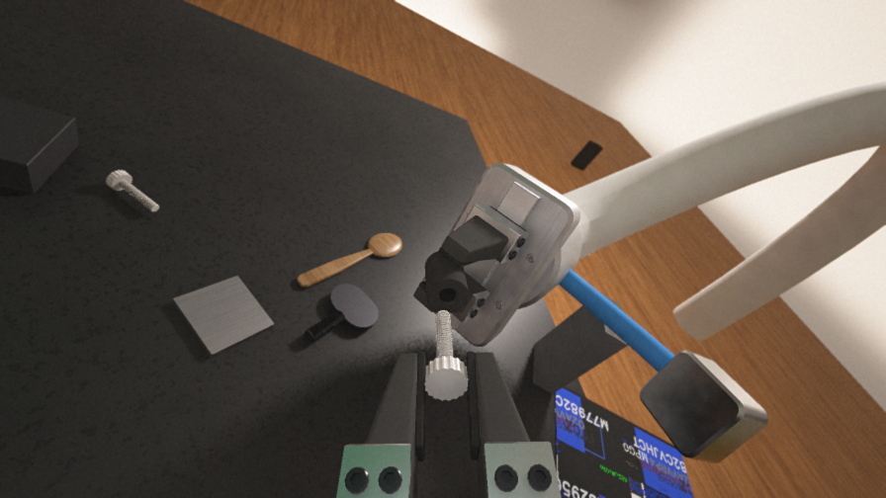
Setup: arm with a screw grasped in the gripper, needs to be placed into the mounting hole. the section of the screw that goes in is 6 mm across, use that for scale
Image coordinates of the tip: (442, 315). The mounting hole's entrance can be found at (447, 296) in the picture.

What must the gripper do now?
Swing the screw's back end 4 deg away from the camera, pivoting on its tip. Move the screw 2.9 mm right. Then push it straight in.
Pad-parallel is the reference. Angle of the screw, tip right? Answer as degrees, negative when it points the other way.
-1
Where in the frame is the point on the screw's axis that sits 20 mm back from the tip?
(444, 350)
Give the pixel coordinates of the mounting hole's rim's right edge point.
(456, 295)
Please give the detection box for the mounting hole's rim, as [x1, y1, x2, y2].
[439, 290, 456, 303]
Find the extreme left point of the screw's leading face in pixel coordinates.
(435, 316)
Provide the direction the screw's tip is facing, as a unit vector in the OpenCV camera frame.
[-0.03, -0.45, 0.89]
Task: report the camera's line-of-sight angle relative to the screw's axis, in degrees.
37
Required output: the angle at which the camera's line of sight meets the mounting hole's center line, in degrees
38
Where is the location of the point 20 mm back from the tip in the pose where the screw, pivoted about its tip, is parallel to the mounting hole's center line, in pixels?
(446, 352)
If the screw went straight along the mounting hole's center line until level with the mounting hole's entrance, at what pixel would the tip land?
(441, 297)
